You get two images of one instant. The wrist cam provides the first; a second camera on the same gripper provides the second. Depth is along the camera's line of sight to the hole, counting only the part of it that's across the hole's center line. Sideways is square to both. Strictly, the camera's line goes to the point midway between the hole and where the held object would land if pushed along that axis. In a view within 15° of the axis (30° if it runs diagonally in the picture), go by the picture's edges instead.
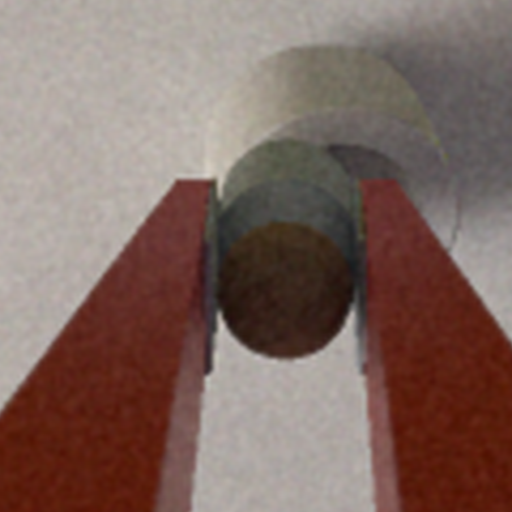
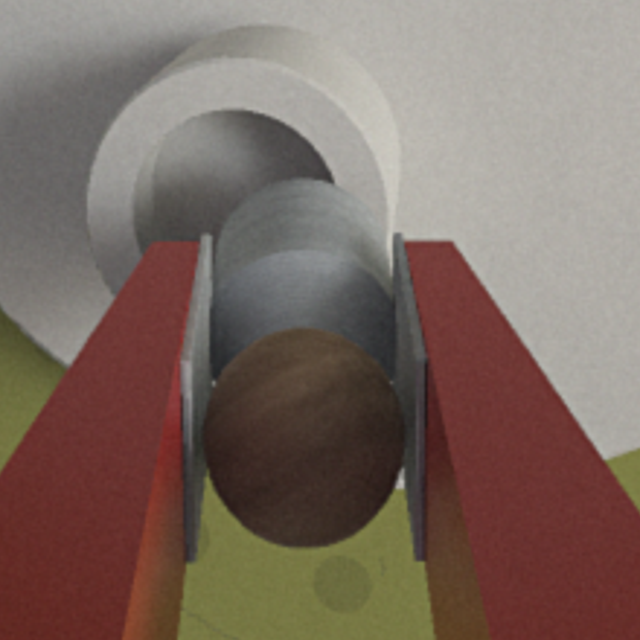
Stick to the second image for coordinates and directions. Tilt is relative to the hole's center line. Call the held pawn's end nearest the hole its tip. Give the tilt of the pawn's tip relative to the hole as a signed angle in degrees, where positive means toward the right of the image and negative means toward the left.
-9°
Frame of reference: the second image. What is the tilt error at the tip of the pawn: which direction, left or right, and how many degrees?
Left, 9°
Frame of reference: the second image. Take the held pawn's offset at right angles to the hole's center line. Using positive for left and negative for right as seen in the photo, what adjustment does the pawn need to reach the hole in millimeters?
+6.4 mm
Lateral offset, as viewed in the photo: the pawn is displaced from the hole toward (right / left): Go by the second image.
Right
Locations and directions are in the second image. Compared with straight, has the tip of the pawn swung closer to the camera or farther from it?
closer
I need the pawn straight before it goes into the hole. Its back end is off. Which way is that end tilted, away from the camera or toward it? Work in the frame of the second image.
Away from the camera.
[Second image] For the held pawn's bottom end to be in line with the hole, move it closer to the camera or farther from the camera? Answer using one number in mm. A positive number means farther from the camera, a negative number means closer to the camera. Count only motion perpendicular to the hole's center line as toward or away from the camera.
-0.6
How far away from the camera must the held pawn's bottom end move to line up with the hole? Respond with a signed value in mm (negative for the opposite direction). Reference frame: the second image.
-0.6
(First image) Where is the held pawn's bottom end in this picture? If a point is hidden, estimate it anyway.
(286, 202)
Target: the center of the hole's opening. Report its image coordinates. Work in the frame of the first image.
(338, 221)
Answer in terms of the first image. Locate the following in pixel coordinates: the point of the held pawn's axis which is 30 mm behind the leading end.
(284, 314)
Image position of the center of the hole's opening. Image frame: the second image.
(235, 214)
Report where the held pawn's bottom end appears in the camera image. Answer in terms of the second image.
(302, 257)
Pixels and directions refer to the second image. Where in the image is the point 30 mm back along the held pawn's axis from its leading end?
(304, 493)
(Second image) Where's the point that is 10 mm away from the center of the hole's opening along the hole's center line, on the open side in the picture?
(213, 254)
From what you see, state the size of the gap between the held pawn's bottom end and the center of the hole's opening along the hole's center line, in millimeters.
1.2 mm
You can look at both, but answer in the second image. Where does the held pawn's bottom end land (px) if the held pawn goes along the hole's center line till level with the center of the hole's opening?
(303, 252)
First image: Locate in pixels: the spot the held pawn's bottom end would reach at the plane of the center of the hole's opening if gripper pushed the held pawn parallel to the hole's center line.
(285, 197)
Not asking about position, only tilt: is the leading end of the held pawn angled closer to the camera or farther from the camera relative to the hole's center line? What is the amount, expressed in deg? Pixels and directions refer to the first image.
farther, 8°
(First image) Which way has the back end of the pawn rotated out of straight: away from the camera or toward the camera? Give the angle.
Toward the camera, 8°
